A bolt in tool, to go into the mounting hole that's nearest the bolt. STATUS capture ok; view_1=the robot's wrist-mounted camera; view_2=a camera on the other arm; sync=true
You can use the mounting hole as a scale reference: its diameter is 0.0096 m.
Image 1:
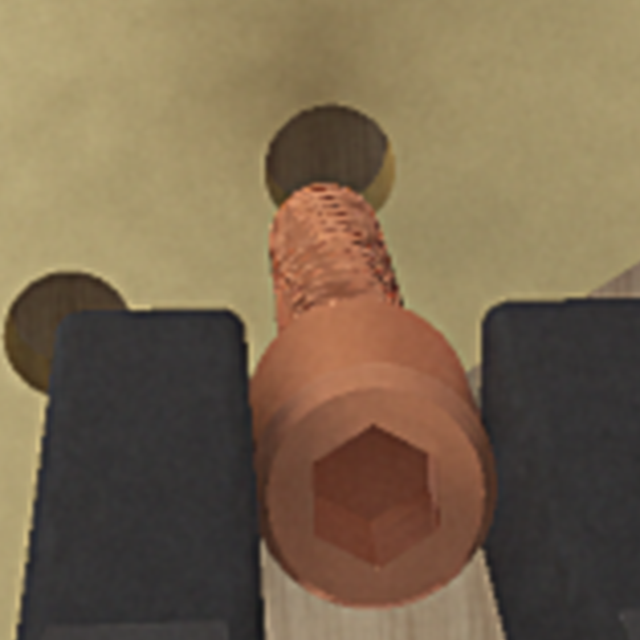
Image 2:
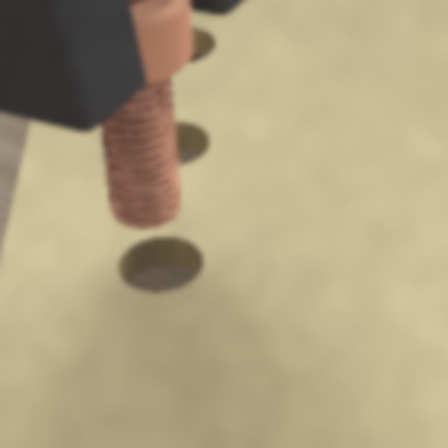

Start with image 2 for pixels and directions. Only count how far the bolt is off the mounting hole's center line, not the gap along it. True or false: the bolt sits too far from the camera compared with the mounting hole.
True
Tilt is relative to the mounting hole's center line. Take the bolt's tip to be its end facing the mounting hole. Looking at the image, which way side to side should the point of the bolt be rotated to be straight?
Right
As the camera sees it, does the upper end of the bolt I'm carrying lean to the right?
Yes
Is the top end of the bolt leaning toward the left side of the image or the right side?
Right side
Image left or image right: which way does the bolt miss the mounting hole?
Image left
